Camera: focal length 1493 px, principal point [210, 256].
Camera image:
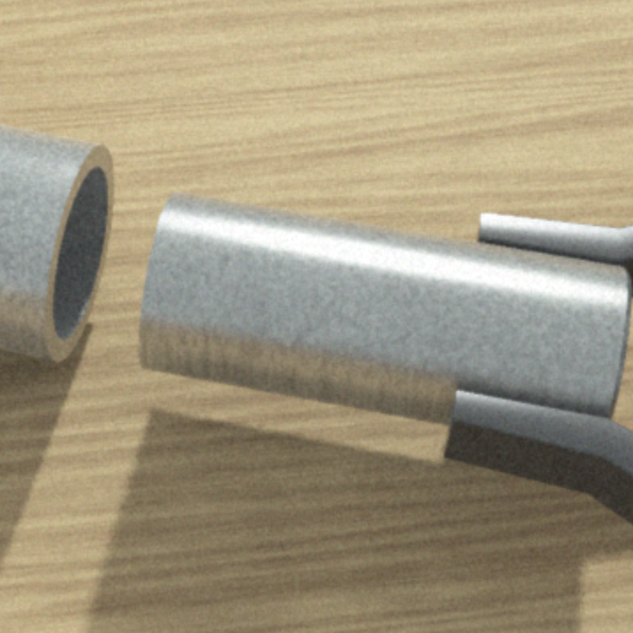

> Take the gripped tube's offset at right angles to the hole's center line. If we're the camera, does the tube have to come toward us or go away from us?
away from us

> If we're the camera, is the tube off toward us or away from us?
toward us

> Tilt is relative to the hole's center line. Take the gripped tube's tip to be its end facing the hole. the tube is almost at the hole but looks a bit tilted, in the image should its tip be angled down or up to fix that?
its tip should be angled up.

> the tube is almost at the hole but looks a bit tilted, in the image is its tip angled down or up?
its tip is angled down.

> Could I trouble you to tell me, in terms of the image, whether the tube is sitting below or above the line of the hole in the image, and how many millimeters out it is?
Below, 2.0 mm

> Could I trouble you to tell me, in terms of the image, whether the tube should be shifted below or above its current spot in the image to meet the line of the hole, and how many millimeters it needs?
Above, 2.0 mm
